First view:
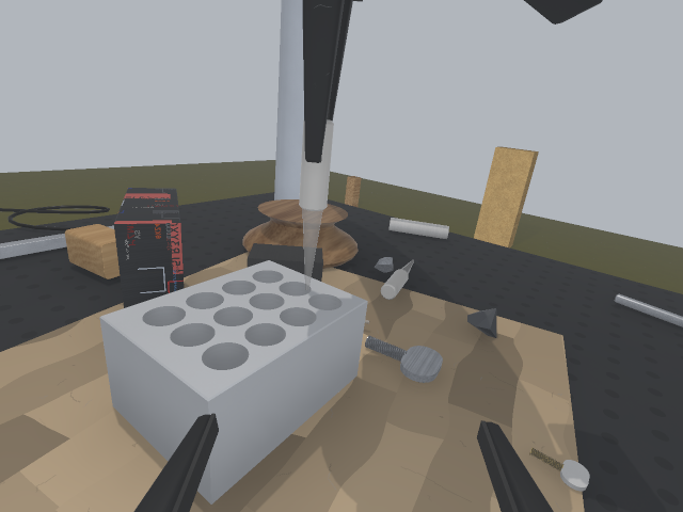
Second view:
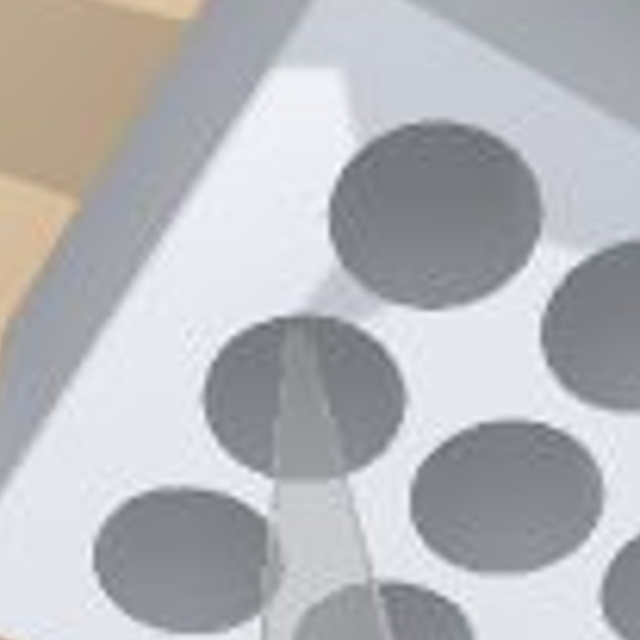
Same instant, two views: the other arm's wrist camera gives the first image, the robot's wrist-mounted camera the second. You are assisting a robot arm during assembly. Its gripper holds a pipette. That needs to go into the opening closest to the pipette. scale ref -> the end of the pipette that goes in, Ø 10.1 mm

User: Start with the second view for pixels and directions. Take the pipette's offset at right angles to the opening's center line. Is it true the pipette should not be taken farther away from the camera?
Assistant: No

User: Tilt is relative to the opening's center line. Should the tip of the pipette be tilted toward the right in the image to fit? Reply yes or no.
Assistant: yes
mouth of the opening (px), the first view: [295, 288]
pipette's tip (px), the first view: [307, 289]
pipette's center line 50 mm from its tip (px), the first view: [313, 198]
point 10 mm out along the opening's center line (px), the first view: [296, 271]
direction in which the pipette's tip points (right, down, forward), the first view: [-0.10, 0.90, 0.42]
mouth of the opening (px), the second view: [304, 401]
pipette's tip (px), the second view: [296, 338]
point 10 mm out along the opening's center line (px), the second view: [302, 471]
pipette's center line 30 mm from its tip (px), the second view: [318, 568]
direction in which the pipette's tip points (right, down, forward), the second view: [-0.07, -0.46, 0.89]
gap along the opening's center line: 0 mm
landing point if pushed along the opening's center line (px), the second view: [297, 337]
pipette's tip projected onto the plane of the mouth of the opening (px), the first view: [307, 289]

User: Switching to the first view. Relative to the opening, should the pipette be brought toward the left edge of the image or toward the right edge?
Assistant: It should be brought toward the left edge.

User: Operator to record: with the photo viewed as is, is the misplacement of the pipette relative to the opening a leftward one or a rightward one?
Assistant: Rightward

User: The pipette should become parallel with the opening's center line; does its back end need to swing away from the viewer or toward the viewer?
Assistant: away

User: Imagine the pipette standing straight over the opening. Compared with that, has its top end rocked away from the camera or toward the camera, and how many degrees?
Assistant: Toward the camera, 4 degrees.
